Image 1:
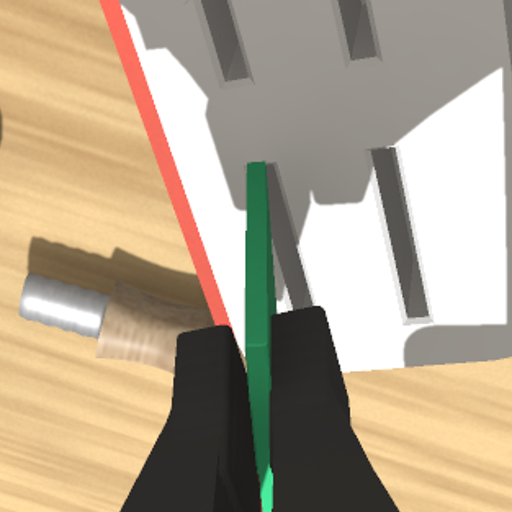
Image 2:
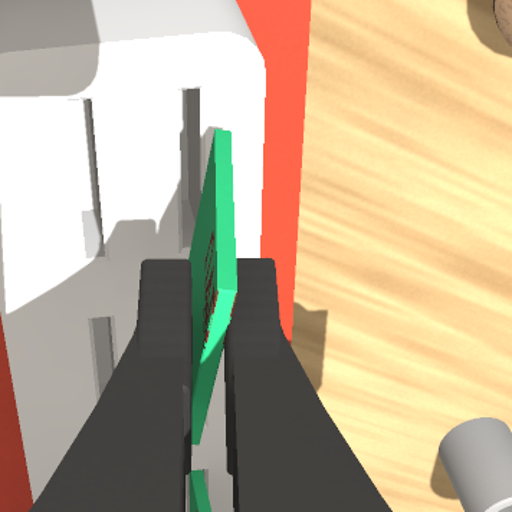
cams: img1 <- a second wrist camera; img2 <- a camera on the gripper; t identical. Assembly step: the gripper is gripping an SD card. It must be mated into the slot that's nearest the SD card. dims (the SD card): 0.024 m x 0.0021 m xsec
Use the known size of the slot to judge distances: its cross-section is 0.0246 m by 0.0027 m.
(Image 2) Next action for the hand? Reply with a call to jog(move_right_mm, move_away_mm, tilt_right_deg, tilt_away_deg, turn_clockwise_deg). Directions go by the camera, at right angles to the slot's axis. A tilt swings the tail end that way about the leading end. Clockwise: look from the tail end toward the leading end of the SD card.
jog(-0.8, -3.4, 9, 1, -10)
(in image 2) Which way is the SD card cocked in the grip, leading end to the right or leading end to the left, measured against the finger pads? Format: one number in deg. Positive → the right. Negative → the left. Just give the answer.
0.0
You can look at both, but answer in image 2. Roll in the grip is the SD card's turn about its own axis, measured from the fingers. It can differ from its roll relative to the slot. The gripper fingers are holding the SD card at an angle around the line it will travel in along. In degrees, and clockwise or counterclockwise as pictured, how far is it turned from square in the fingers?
10.0 degrees, clockwise
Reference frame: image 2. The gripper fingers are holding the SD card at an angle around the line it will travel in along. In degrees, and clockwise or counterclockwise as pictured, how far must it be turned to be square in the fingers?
10.0 degrees, counterclockwise
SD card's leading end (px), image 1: (263, 251)
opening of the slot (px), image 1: (286, 254)
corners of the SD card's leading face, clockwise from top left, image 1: (246, 161), (265, 160), (278, 331), (261, 332)
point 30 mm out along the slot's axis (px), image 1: (246, 435)
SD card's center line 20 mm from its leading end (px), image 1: (264, 361)
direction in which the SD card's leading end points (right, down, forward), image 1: [0.05, -0.66, 0.75]
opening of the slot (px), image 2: (191, 174)
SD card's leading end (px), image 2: (206, 206)
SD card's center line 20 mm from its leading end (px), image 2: (207, 303)
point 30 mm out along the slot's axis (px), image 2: (232, 315)
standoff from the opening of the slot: 3.2 mm
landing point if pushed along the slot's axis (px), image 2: (202, 193)
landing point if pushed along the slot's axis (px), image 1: (267, 234)
